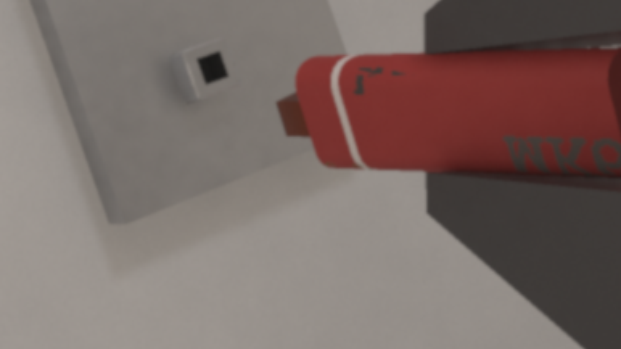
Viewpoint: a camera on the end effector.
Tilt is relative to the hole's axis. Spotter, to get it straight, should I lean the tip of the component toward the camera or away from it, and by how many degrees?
Away from the camera, 6.2°
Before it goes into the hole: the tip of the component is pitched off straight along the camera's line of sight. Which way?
Toward the lens
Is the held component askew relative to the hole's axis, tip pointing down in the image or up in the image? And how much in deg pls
8.1 degrees up
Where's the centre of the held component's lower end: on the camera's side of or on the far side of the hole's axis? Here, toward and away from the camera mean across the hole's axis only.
camera's side
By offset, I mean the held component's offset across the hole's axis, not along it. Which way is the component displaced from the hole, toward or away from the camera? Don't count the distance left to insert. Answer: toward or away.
toward
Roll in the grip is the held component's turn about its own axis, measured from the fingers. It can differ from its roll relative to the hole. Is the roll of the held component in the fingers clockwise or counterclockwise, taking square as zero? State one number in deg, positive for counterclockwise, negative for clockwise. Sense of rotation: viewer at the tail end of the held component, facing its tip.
21.2
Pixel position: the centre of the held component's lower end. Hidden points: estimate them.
(293, 112)
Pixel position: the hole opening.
(212, 67)
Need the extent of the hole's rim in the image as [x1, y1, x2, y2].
[196, 50, 229, 85]
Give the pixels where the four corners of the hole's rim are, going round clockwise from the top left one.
(196, 58), (219, 50), (229, 76), (205, 85)
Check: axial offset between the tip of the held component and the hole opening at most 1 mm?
no
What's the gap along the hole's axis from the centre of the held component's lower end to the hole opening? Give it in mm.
47 mm
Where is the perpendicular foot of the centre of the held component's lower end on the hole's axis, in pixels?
(376, 14)
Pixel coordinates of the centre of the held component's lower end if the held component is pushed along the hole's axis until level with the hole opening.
(147, 141)
